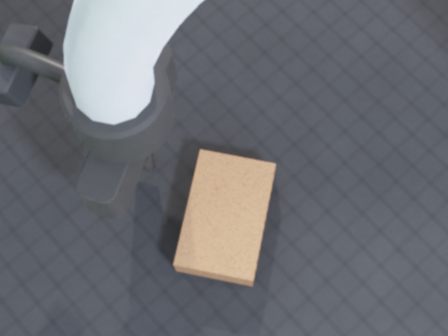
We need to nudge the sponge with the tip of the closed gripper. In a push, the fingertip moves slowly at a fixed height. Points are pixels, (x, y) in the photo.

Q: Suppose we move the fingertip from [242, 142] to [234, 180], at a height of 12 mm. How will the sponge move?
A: It slides along with almost no turn.
